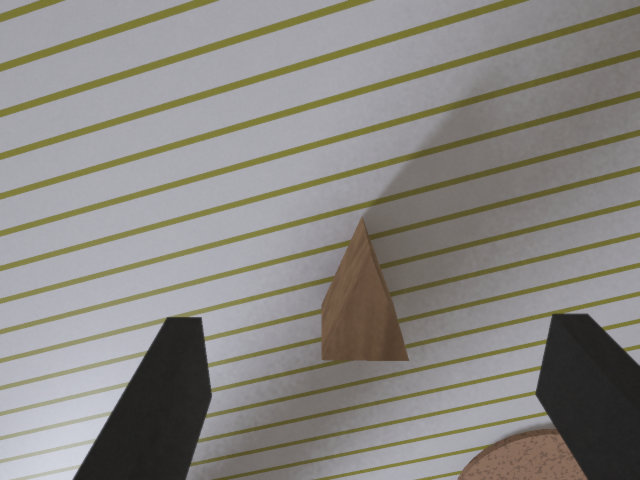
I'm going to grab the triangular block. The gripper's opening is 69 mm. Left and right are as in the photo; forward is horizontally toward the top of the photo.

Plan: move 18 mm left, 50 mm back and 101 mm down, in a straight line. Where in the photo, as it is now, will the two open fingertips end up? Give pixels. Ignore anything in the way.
[230, 309] and [382, 307]

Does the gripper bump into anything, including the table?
Yes.

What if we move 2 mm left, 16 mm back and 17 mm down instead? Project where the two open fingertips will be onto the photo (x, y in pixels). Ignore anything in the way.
[220, 365] and [491, 363]

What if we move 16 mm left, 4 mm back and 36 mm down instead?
[182, 289] and [425, 286]

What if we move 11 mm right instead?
[259, 356] and [594, 354]

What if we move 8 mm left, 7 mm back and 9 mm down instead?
[185, 354] and [484, 352]

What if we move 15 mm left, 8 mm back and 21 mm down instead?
[170, 331] and [441, 329]

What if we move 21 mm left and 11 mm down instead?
[128, 327] and [430, 325]
